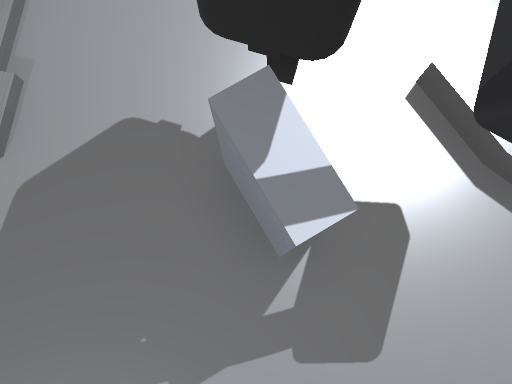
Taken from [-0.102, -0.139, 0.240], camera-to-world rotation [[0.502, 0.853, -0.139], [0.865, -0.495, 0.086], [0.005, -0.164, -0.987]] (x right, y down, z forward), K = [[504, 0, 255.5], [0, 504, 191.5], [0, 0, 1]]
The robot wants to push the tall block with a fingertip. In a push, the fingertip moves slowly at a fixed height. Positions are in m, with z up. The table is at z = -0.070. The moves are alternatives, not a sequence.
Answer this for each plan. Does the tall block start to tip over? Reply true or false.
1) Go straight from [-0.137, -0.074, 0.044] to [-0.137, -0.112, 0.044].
true
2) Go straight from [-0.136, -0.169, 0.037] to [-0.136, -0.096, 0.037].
true
